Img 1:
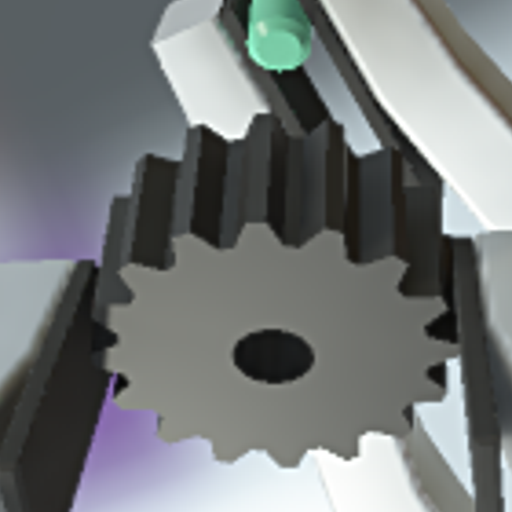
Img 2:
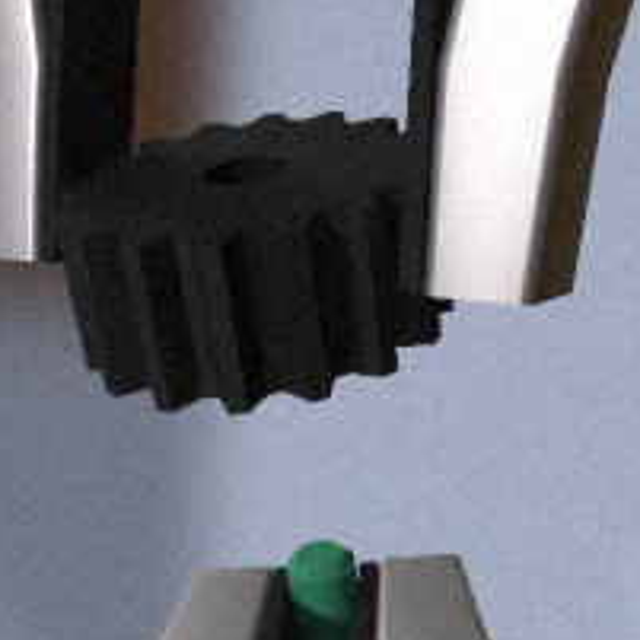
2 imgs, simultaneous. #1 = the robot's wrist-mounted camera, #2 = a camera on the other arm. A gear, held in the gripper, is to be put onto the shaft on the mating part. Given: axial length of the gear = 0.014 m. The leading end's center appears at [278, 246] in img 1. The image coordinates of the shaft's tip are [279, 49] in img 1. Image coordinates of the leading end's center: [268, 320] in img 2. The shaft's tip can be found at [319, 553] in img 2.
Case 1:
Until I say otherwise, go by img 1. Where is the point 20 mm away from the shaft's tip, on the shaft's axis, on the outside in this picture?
[271, 161]

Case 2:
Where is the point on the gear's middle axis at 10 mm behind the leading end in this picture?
[274, 321]

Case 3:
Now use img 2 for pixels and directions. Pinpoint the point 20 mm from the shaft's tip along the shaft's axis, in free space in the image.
[295, 379]

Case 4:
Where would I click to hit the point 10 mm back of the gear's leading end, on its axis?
[251, 217]

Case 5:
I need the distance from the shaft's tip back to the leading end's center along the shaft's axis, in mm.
28.0 mm

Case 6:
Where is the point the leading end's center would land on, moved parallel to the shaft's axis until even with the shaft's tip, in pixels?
[304, 577]

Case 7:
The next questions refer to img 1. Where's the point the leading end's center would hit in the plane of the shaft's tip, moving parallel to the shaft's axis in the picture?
[287, 81]

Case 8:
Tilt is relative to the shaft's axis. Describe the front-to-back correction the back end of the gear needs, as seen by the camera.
Leaning toward the camera

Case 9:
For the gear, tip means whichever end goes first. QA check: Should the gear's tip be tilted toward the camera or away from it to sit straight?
The tip should be tilted 2.9° away from the camera.

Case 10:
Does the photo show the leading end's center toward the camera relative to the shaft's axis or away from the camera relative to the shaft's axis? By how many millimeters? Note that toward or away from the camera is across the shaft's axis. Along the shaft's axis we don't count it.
Away, 4.2 mm

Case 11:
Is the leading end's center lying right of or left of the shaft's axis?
Right

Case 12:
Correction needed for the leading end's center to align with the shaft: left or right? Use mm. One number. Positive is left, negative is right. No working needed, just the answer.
1.2

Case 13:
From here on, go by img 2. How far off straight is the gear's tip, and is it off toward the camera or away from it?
2.2°, away from the camera

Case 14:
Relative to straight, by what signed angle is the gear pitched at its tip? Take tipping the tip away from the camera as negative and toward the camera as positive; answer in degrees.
-2.2°
